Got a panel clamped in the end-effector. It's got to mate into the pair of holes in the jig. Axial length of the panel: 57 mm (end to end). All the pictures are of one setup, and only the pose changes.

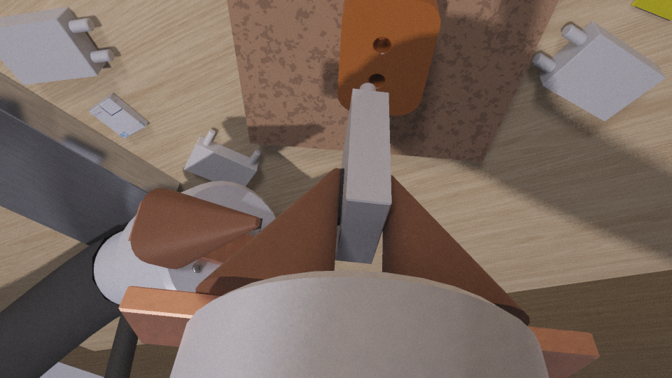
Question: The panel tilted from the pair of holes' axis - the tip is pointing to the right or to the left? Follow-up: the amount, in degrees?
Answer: 0.0°
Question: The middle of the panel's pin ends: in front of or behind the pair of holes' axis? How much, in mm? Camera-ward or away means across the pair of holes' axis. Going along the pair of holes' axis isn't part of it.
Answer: in front, 0.8 mm
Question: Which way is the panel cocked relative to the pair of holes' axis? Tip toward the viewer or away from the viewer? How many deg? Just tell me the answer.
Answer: 0.0°
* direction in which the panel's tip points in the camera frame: [0.06, -0.77, 0.63]
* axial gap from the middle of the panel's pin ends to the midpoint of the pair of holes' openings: 29.1 mm

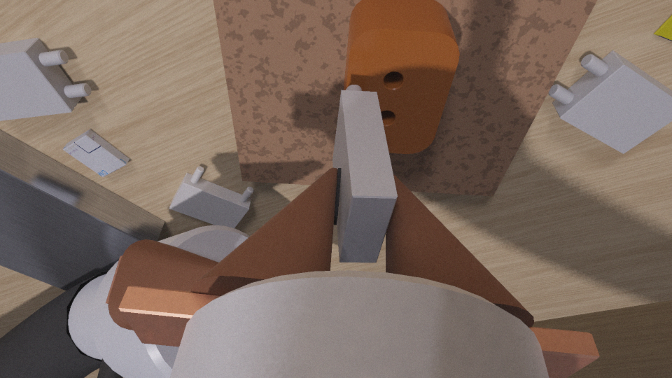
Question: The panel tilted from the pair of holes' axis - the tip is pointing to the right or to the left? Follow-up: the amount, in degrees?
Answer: left, 4.5°
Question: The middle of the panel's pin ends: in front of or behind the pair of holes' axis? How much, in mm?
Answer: behind, 0.6 mm
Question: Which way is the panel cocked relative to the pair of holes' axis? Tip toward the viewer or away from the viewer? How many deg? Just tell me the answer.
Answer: toward, 0.7°
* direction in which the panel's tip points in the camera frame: [-0.05, -0.75, 0.66]
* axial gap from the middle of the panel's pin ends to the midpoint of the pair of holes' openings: 3.4 mm

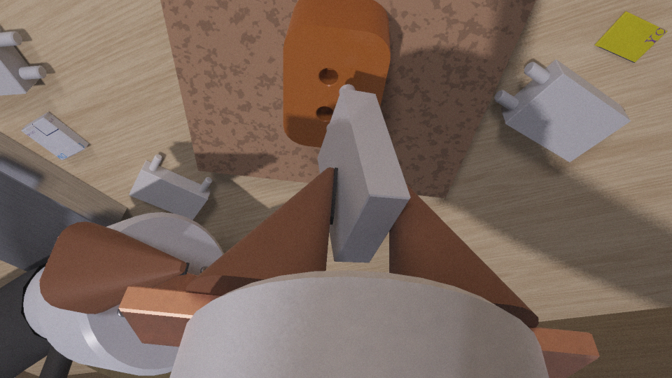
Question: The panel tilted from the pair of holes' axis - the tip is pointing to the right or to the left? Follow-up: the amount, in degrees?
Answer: left, 11.7°
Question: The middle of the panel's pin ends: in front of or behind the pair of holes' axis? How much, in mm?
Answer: behind, 0.2 mm
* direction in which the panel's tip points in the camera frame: [-0.14, -0.75, 0.65]
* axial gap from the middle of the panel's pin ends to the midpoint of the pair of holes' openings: 6.7 mm

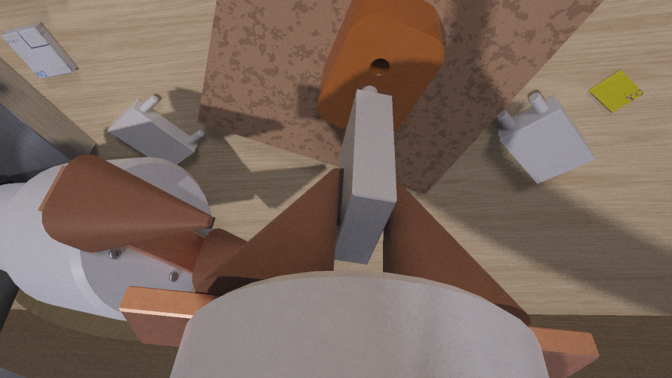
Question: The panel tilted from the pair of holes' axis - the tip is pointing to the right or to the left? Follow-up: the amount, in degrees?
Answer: left, 0.9°
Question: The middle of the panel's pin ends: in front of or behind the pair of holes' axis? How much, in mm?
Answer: in front, 0.8 mm
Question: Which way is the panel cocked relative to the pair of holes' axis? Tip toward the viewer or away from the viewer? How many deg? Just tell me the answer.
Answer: away, 2.3°
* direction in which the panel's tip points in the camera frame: [0.06, -0.74, 0.67]
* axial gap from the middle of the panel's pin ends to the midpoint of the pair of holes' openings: 17.8 mm
